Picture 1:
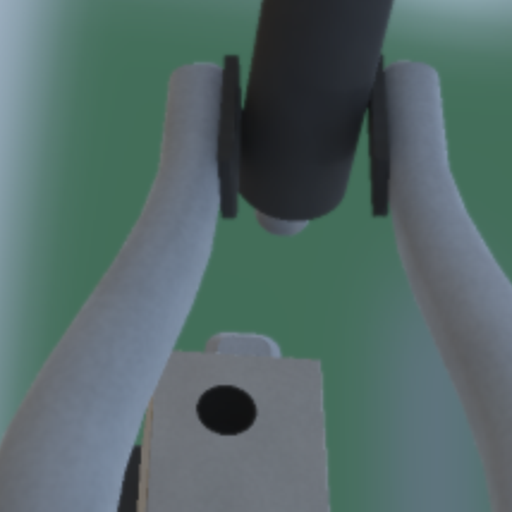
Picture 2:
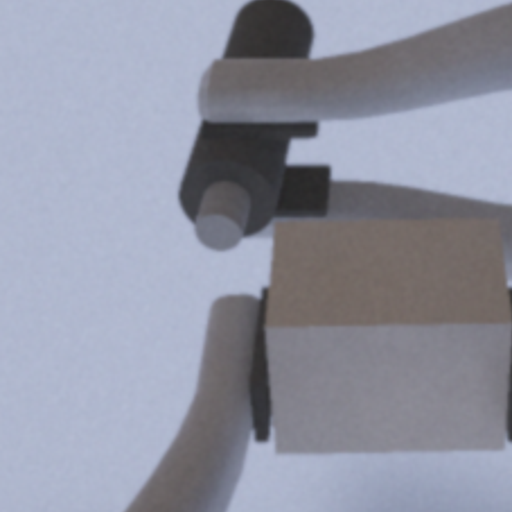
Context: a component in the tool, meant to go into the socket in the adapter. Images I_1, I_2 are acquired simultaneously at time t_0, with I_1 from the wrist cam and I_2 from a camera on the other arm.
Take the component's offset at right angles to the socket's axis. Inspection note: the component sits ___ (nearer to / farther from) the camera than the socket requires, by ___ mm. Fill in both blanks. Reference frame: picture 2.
Farther from, 7.6 mm
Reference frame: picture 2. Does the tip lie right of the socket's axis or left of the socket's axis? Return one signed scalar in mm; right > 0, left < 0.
-18.7
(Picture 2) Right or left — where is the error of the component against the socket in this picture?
Left
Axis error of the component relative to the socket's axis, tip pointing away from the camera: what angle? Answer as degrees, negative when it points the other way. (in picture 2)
1
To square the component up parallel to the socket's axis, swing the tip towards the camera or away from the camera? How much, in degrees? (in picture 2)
towards, 1 degree
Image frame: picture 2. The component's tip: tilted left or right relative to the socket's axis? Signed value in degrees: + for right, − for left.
-5
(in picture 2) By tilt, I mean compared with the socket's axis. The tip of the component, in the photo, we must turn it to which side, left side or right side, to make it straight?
right
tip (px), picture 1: (281, 215)
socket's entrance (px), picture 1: (226, 409)
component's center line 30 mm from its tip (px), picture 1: (315, 54)
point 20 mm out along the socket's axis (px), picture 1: (246, 303)
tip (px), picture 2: (218, 233)
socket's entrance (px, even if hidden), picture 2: (345, 274)
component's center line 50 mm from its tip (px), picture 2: (266, 57)
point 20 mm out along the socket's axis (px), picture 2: (346, 187)
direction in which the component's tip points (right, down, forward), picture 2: [-0.06, 0.58, -0.81]
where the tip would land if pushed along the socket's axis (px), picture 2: (207, 306)
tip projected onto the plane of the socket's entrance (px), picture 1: (265, 297)
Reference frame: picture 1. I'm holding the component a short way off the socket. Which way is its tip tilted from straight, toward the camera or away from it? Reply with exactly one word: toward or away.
away
